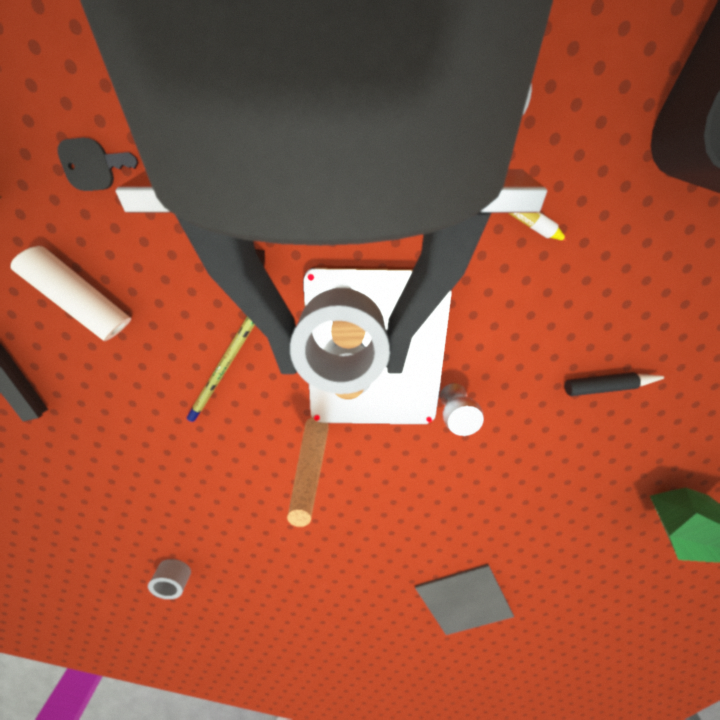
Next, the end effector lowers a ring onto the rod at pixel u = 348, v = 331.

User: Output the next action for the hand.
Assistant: Swing the ring's tail end 5° nearer to the camera, pivoting on its leading end. Move the ring 2.8 mm to the right and 24.8 mm further from the camera. Then slide it straight on.
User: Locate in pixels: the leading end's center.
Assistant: (342, 329)
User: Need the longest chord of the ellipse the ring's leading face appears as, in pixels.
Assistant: 86 px
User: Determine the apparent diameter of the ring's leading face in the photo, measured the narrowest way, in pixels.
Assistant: 78 px
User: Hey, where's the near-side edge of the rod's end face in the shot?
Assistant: (350, 314)
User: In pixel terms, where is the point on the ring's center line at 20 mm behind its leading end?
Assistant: (339, 352)
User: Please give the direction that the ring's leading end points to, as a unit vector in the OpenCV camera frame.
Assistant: [0.00, -0.49, 0.87]
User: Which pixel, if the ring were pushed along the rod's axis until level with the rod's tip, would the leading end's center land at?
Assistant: (347, 290)
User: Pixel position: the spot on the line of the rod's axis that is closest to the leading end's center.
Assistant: (343, 384)
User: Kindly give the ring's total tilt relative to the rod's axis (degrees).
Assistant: 5°
